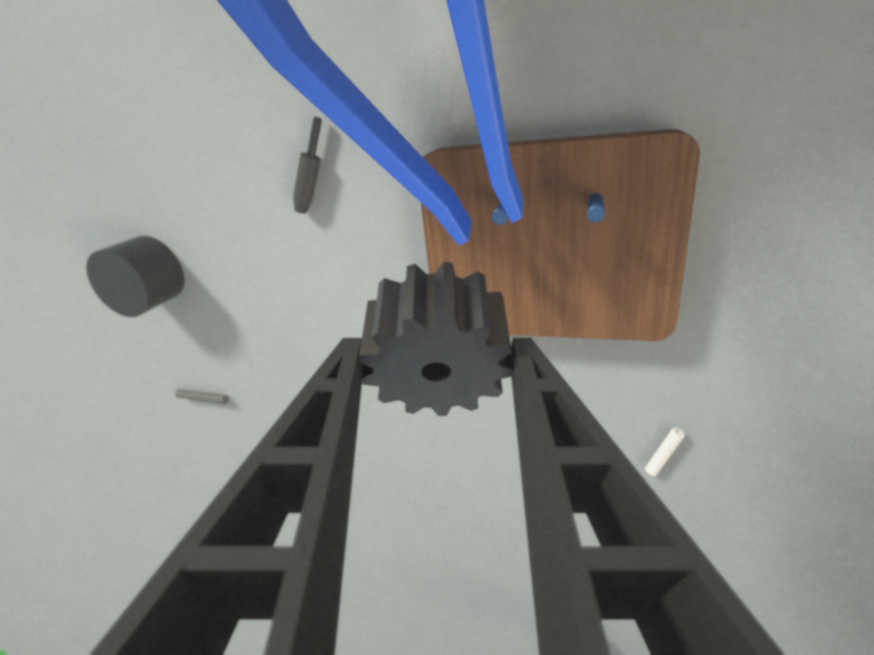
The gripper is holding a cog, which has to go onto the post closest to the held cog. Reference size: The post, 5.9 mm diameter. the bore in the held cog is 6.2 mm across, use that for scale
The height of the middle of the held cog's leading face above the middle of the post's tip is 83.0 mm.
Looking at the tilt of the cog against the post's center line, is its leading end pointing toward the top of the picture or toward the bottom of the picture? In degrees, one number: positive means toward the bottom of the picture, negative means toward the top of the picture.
-17

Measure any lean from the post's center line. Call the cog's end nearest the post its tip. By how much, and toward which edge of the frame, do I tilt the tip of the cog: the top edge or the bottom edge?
17° toward the bottom edge

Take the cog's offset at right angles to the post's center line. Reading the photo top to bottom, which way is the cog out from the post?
Toward the bottom

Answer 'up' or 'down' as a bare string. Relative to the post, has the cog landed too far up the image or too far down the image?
down

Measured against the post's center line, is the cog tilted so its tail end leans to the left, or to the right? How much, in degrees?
right, 16 deg

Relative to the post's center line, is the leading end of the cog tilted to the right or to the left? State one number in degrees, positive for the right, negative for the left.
-16
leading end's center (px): (436, 317)
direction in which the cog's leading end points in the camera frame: [0.00, -0.71, 0.70]
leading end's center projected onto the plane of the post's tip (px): (498, 221)
